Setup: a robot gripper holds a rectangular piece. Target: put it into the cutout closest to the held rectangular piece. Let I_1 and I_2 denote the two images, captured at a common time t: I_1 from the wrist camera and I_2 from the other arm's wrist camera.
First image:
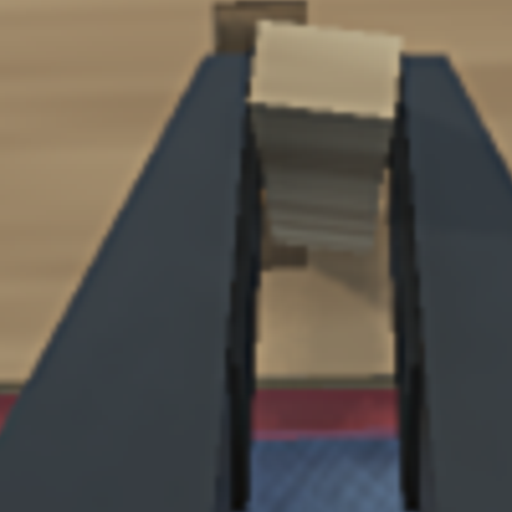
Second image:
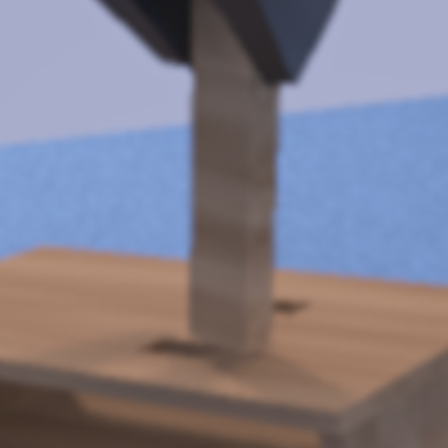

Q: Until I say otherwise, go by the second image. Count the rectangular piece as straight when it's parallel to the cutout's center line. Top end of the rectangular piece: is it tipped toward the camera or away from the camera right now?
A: toward
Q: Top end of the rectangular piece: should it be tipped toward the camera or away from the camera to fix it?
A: away
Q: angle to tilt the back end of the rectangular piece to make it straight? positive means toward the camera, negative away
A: -3.6°
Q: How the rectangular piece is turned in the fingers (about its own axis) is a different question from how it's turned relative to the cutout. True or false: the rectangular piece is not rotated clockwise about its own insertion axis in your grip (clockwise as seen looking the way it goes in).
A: False
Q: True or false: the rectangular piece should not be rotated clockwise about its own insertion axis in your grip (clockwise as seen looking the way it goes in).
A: True
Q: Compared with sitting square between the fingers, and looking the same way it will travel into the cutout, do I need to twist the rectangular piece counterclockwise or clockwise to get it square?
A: counterclockwise
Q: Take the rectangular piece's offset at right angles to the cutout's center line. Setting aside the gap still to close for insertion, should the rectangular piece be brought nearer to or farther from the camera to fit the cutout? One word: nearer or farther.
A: farther
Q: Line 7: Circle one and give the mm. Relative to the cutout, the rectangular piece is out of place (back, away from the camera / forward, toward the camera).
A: Forward, toward the camera, 3.0 mm
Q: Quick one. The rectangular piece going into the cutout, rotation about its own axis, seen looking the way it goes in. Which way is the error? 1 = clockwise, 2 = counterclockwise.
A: 1
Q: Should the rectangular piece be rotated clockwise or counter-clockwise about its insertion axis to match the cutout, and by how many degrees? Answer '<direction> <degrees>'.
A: counter-clockwise 6.7
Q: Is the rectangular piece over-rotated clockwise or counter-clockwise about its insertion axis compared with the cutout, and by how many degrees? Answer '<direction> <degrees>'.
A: clockwise 6.7
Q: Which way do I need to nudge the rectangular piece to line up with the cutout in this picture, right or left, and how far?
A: Left, 5.8 mm
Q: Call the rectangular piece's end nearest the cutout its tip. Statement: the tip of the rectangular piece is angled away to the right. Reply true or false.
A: false
